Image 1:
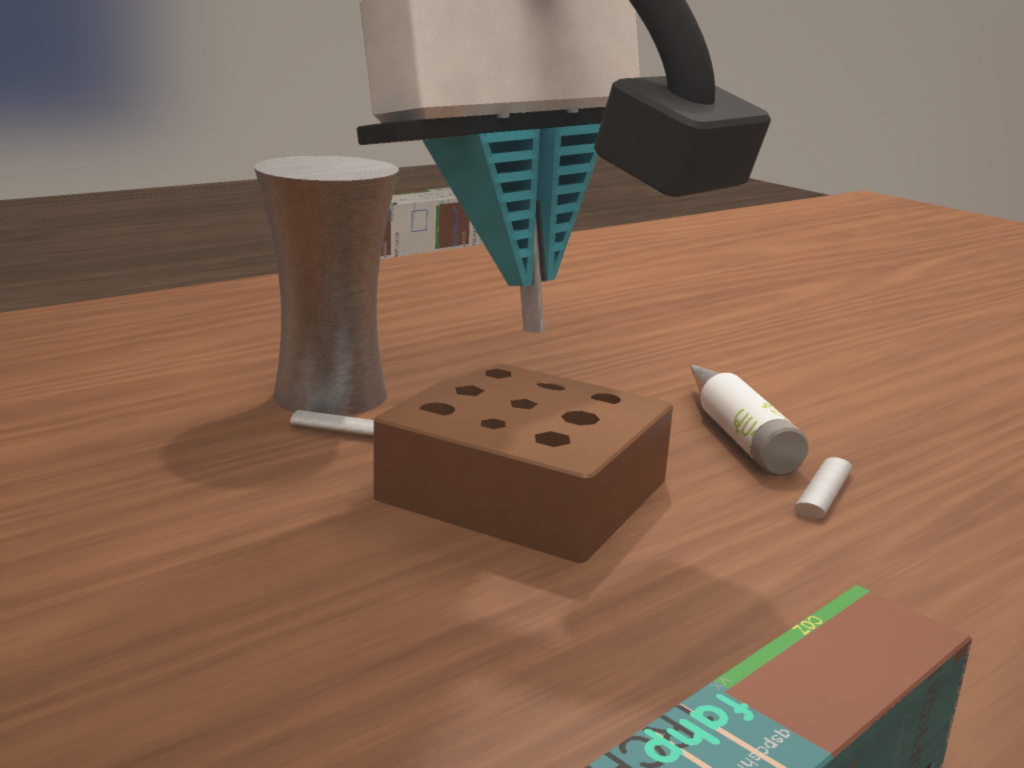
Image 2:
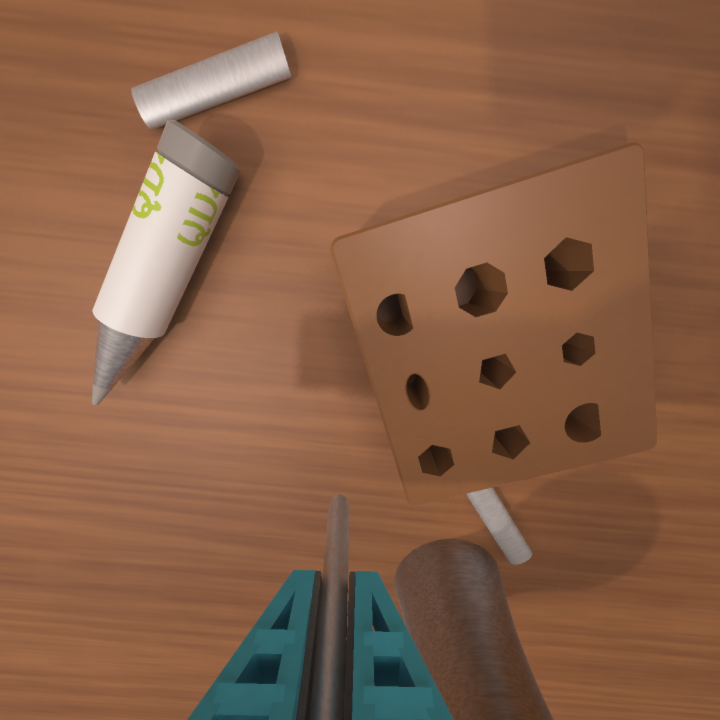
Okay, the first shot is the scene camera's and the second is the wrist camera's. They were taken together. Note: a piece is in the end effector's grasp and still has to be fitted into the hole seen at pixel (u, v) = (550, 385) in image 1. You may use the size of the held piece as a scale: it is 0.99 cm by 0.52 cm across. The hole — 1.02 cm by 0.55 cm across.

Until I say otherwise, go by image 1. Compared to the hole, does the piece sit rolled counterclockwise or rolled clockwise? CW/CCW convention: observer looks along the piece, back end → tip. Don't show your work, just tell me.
Clockwise
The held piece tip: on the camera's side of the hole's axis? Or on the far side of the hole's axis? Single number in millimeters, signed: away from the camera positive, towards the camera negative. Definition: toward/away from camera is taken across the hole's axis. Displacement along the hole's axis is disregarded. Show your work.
Image 1: tip at (533, 330), hole at (550, 385)
Image 2: tip at (339, 508), hole at (418, 392)
Let g be the gap along the axis, d the offset away from image 1's camera, and s the offset to the right in image 1
s ≈ -7.1 mm
In image 1 it looks 20.0 mm out along the axis: 0.93 g + 0.36 d = 20.0
In image 2 it looks -30.0 mm across the axis (right is positive): -0.96 d - 0.29 s = -30.0
Solving: g = 8.6 mm, d = 33.4 mm
So: 33.4
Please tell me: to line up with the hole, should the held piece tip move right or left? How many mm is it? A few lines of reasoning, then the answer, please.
Tip at (533, 330), hole at (550, 385)
Gap along the axis ≈ 8.7 mm
Pushed straight in, it lands at (532, 352)
Its miss has a component of 20.0 px left
Scale that way ≈ 2.8 px/mm
Offset = 20.0 / 2.8 = 7.1 mm
So: 7.1 mm right
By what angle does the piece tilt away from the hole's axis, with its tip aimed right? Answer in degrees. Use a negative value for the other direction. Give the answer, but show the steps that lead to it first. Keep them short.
Tip at (533, 330)
10 mm back along its center line: (531, 304)
If it were straight, that would be at (535, 304)
The difference has a component of 3.6 px left
At about 2.73 px/mm, that's 3.6 / 2.73 = 1.3 mm
Its back end leans asin(1.3 / 10) = 7° that way, so its tip points right
So: 7
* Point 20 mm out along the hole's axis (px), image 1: (554, 330)
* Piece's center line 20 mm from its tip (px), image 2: (334, 595)
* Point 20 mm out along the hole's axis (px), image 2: (435, 431)
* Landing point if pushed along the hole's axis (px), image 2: (341, 485)
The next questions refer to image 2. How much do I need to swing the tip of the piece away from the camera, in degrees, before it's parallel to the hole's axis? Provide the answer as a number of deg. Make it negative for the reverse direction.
9
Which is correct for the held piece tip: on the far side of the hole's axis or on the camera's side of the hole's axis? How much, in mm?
25.9 mm to the far side
